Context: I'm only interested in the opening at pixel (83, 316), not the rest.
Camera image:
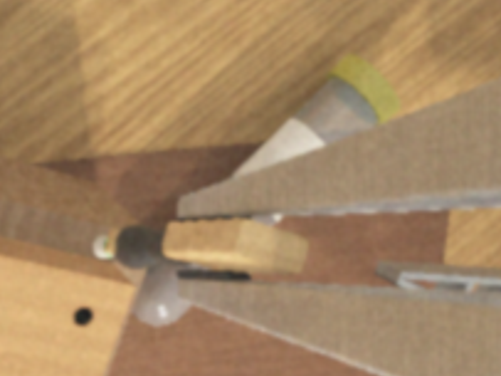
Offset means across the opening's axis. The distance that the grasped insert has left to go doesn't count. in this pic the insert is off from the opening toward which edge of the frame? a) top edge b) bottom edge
a
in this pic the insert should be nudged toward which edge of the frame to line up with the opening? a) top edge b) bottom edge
b
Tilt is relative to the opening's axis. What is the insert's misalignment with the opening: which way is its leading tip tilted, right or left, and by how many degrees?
Left, 2 degrees
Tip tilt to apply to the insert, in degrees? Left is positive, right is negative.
-2°
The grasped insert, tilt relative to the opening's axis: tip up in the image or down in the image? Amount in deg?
down, 19°
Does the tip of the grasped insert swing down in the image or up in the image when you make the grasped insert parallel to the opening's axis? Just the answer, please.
up
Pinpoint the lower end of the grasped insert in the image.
[103, 246]
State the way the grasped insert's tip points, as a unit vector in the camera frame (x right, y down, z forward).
[-0.37, 0.00, 0.93]
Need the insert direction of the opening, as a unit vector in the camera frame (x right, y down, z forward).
[-0.36, -0.33, 0.87]
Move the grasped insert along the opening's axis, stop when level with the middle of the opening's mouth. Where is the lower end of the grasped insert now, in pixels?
[88, 230]
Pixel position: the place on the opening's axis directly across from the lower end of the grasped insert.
[97, 336]
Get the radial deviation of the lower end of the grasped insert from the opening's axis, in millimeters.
25 mm
